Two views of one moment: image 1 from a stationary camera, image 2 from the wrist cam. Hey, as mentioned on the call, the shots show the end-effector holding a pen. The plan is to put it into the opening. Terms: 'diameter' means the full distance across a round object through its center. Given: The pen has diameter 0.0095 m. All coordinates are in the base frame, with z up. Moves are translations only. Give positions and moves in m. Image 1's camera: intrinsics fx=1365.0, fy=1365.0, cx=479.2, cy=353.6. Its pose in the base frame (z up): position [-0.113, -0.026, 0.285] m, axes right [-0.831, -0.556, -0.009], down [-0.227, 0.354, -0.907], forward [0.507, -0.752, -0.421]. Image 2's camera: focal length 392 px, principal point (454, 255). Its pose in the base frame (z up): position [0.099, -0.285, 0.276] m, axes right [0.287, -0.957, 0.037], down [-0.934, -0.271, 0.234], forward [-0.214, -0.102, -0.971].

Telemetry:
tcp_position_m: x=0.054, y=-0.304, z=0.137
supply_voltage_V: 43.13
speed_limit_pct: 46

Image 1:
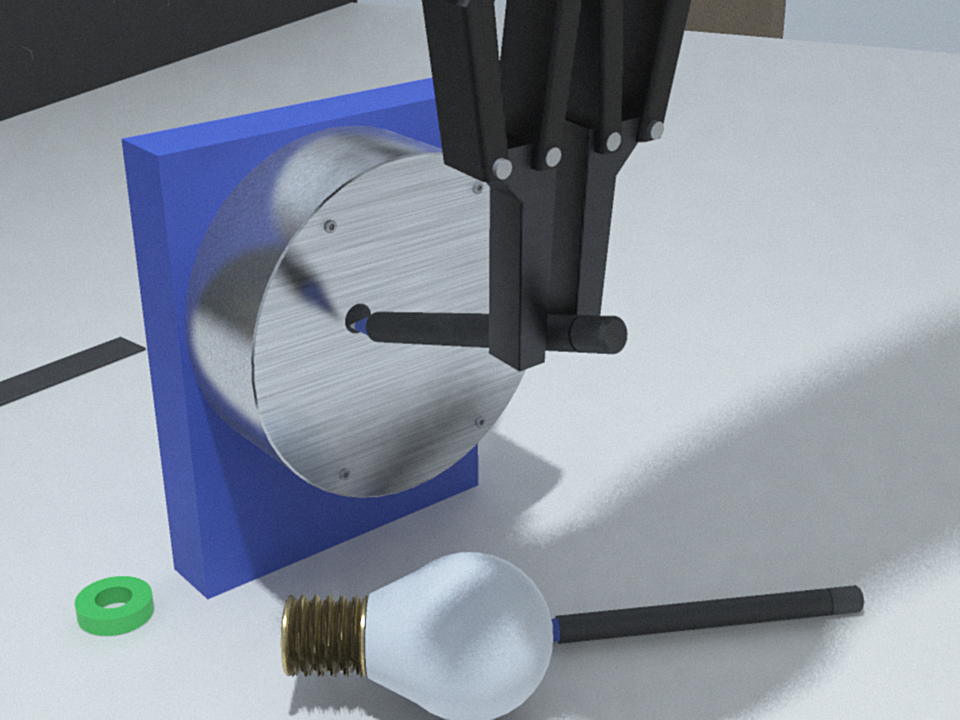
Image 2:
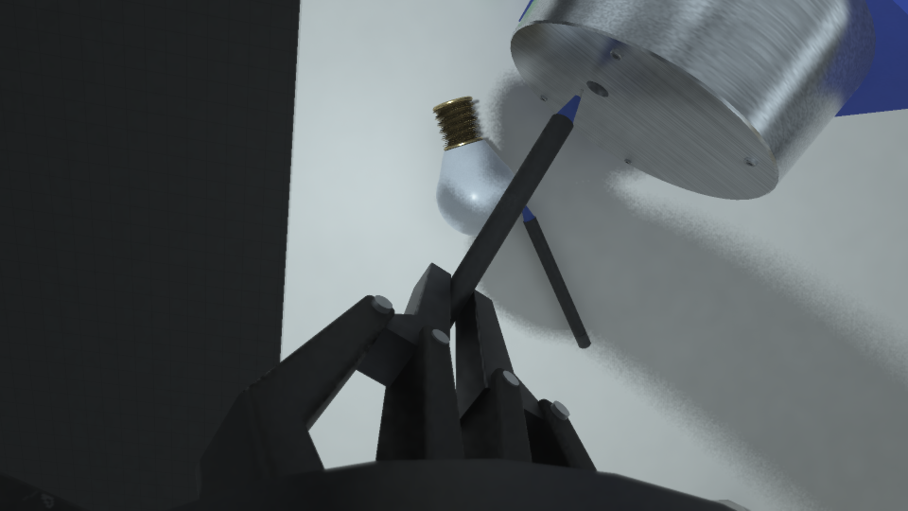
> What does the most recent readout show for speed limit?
46%
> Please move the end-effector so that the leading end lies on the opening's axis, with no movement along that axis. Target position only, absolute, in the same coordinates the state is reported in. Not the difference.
x=0.053, y=-0.309, z=0.137
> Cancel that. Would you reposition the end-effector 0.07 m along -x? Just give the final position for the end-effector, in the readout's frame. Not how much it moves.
x=-0.016, y=-0.304, z=0.137
